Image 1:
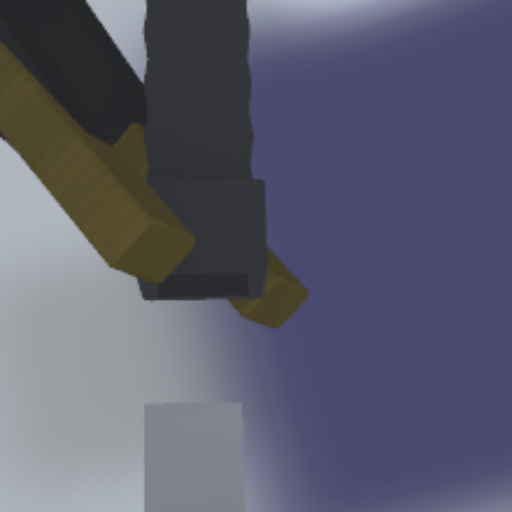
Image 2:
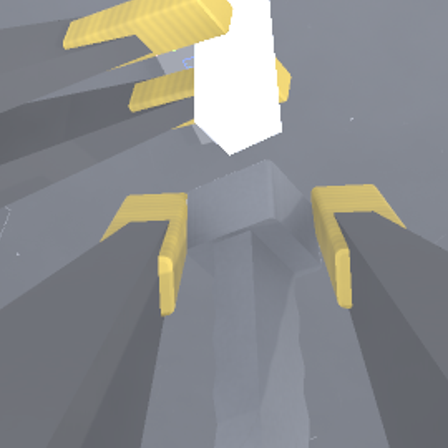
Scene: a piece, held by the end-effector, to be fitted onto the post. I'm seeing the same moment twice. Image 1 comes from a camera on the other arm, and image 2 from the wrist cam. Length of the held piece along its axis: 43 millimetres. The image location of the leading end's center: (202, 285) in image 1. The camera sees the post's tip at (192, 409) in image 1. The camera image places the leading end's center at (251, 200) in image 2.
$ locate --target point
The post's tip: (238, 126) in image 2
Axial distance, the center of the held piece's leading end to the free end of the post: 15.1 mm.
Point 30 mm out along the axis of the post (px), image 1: (187, 166)
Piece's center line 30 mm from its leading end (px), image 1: (197, 57)
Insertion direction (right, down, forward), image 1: [0.01, 0.97, -0.26]
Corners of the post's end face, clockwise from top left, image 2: (193, 121), (247, 95), (281, 131), (229, 155)
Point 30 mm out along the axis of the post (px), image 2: (244, 282)
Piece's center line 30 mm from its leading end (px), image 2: (261, 389)
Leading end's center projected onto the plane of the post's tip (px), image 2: (247, 128)
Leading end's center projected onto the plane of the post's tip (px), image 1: (204, 410)

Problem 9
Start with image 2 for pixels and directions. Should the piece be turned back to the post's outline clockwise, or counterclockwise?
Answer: counterclockwise

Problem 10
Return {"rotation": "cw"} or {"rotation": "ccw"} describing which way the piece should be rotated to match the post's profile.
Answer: {"rotation": "ccw"}

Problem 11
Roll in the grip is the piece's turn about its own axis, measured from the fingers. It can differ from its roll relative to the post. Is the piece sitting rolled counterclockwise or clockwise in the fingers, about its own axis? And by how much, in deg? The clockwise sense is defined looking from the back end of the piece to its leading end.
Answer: Counterclockwise, 29°

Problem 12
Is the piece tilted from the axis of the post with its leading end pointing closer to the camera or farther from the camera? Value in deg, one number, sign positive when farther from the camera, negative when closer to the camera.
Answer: 0

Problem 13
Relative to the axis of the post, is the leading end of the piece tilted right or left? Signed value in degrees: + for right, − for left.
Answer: 0

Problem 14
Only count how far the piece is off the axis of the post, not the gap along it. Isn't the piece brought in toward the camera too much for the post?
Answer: No

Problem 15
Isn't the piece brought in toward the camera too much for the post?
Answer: No

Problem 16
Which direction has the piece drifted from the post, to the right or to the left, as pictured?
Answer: It has drifted to the right.

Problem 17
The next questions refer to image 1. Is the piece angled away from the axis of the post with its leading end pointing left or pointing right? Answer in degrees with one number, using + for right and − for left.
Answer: 0
